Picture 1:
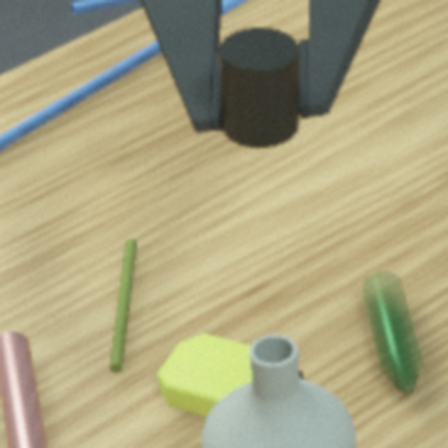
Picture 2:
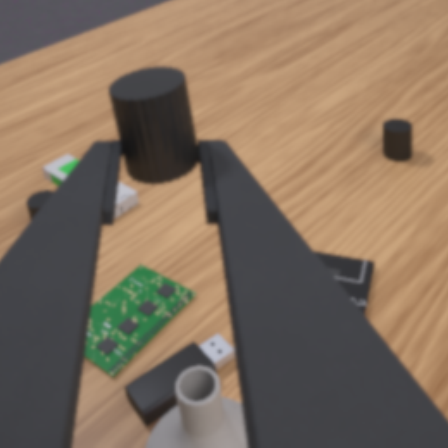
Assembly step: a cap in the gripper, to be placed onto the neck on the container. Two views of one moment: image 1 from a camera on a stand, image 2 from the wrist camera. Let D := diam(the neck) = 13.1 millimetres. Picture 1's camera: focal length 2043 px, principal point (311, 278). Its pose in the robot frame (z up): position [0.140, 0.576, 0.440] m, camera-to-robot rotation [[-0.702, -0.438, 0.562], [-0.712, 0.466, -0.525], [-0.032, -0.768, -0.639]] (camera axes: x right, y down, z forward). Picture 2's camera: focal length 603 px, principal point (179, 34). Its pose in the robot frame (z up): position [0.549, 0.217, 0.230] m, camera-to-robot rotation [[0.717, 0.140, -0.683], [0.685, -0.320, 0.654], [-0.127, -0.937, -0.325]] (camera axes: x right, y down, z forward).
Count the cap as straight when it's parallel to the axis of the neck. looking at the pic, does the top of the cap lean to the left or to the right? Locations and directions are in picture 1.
right
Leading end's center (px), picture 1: (260, 126)
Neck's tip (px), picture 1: (273, 350)
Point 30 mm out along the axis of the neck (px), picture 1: (268, 264)
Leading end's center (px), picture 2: (163, 163)
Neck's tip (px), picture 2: (197, 384)
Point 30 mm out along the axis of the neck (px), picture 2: (184, 303)
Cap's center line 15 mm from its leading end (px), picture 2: (152, 110)
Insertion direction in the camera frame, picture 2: [0.13, 0.94, 0.33]
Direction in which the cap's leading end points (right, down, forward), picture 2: [0.17, 0.93, 0.32]
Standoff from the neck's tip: 75 mm
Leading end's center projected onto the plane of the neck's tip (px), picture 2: (197, 382)
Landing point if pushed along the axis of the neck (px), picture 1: (273, 352)
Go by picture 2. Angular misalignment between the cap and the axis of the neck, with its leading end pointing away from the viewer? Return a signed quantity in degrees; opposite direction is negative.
-0.3
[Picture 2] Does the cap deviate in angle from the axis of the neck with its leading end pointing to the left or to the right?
Right
